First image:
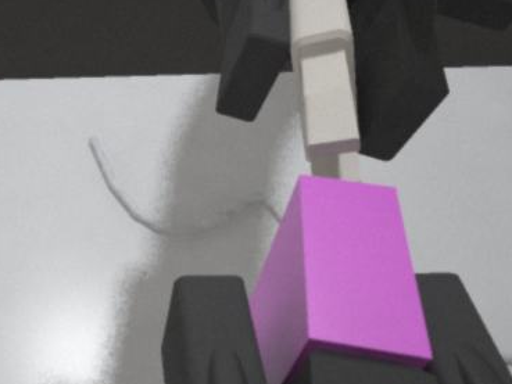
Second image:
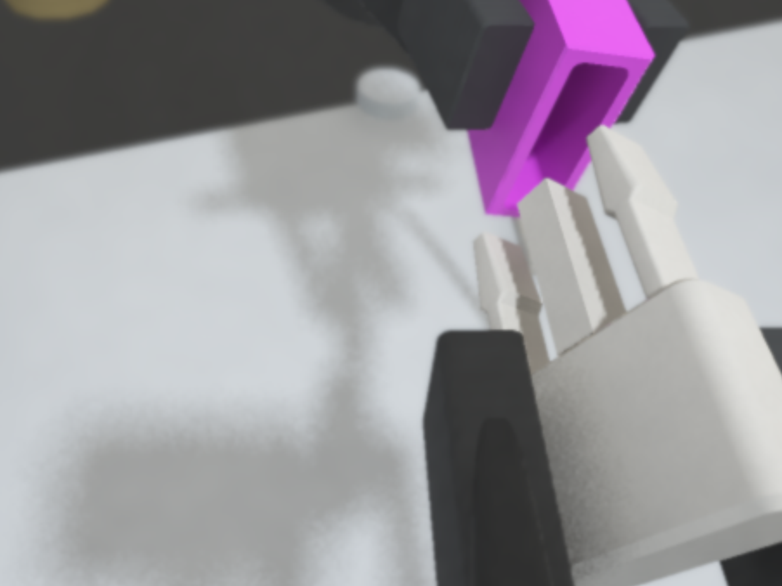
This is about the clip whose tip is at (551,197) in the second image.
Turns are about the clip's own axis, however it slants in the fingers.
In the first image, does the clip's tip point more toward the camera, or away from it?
Toward

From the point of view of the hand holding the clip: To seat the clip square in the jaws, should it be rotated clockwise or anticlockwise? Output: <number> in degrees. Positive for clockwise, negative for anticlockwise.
-31
